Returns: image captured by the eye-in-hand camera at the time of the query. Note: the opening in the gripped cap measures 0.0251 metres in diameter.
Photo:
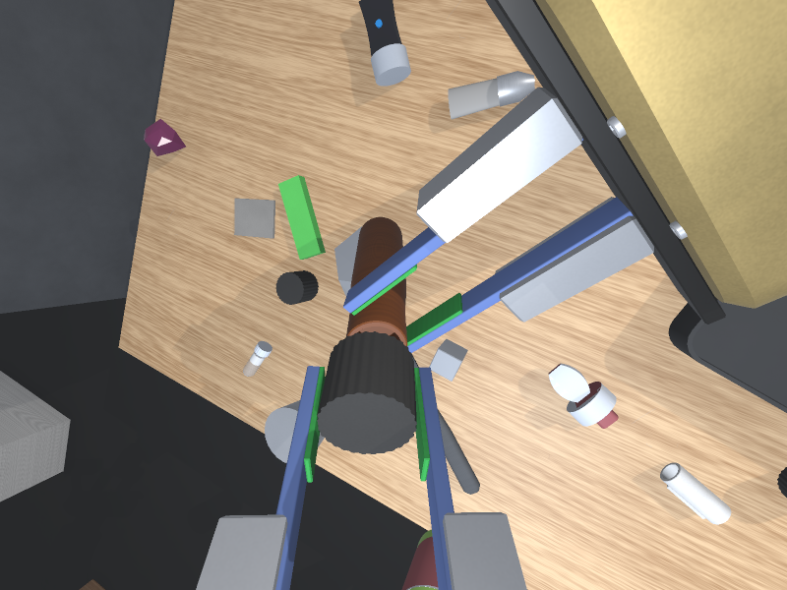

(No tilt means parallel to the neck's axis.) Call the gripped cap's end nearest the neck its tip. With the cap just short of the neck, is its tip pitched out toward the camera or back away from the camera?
Out toward the camera
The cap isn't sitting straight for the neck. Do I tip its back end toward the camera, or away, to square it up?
Toward
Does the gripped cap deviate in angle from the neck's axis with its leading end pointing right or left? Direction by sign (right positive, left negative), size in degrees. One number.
+1
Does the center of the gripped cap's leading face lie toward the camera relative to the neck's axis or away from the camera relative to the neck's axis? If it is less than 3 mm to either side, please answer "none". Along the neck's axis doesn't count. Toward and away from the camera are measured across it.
none
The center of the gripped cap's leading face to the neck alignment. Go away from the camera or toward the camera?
Away
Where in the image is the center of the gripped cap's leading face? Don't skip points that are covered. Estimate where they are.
(371,363)
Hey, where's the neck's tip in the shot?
(376,347)
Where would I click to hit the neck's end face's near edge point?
(377,322)
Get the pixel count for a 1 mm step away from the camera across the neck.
2.1
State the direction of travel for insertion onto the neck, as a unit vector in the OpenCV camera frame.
[-0.01, -0.52, 0.85]
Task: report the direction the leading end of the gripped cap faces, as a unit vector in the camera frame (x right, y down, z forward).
[0.01, -0.58, 0.82]
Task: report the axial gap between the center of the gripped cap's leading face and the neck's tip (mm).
11.0 mm
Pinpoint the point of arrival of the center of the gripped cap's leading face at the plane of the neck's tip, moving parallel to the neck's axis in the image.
(372,343)
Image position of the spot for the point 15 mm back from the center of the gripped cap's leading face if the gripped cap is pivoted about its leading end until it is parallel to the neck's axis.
(370,396)
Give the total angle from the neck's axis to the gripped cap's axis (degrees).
4 degrees
